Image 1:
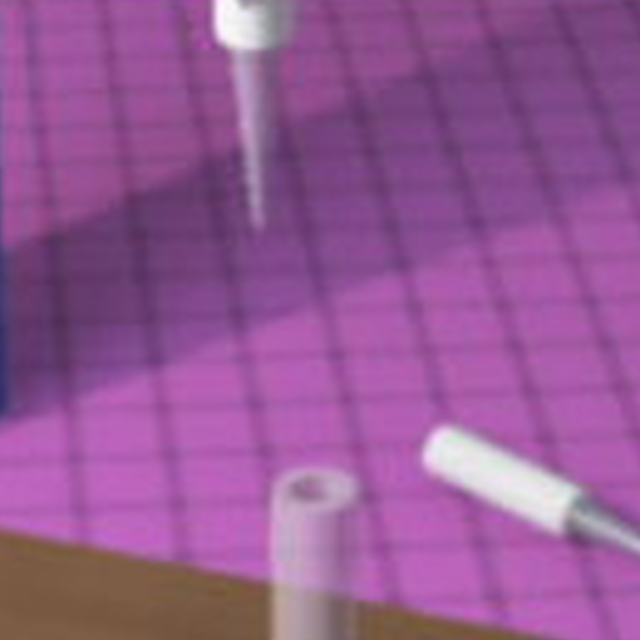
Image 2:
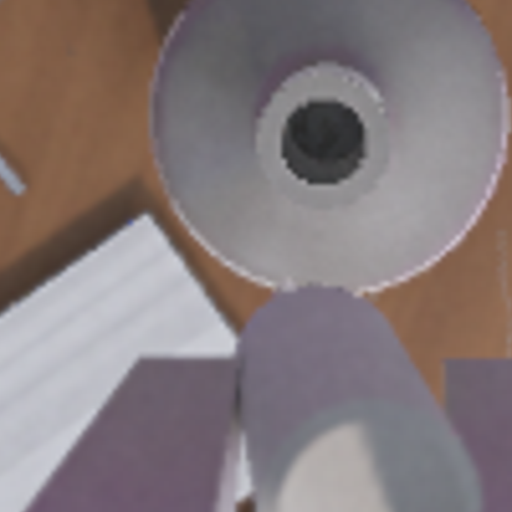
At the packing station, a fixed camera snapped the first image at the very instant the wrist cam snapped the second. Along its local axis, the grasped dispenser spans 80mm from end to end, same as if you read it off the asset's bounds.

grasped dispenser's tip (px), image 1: (260, 227)
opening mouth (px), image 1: (315, 489)
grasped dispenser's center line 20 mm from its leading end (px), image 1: (257, 125)
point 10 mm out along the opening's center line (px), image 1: (316, 439)
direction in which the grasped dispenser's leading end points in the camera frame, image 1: [0.04, 0.84, 0.54]
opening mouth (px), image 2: (323, 142)
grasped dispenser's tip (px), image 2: (286, 288)
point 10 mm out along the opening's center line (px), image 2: (322, 147)
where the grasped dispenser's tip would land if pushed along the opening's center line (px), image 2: (298, 231)
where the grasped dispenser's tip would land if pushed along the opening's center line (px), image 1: (259, 481)

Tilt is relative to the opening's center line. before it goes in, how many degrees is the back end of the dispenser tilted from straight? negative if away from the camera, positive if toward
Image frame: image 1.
+5°

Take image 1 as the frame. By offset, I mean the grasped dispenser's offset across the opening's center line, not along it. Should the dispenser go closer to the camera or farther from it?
Closer

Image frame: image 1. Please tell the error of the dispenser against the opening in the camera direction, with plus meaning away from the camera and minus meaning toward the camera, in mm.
+2 mm

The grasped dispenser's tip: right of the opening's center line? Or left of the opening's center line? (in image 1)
left

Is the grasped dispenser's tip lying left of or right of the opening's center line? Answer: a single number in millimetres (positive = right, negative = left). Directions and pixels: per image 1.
-10

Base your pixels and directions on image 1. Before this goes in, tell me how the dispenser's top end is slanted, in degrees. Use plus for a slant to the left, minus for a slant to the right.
+2°

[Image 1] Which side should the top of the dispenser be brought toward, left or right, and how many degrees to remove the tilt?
Right, 2°
